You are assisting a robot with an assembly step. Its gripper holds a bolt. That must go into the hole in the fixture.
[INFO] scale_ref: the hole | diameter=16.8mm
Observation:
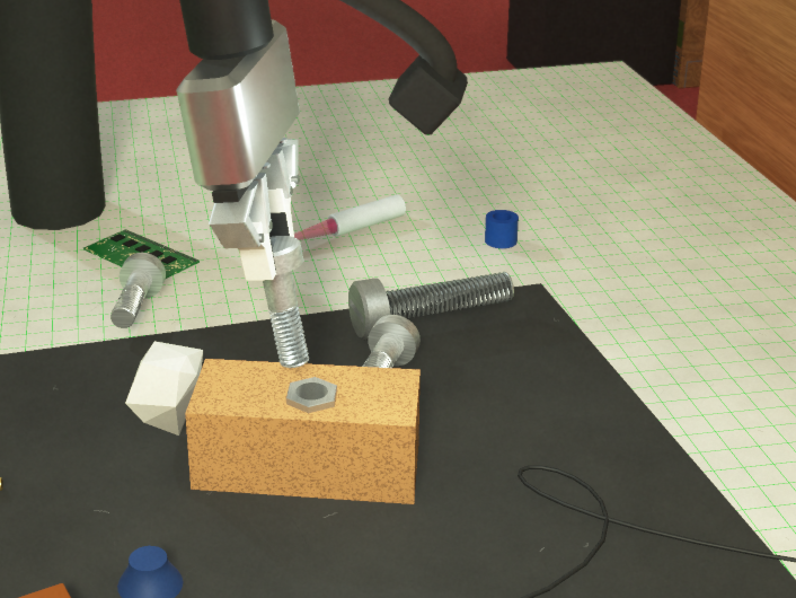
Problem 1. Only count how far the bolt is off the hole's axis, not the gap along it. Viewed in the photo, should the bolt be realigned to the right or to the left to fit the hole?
Right
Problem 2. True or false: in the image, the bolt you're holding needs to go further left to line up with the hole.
False
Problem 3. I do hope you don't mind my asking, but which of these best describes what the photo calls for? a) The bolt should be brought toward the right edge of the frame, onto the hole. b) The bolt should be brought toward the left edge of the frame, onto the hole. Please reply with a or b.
a
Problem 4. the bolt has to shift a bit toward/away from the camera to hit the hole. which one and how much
toward, 8 mm
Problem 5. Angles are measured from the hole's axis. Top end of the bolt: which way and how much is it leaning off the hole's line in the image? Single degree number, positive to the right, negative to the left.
-9°
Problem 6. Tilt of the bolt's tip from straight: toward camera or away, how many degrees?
Toward, 8°
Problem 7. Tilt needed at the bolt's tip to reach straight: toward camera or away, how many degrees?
Away, 8°
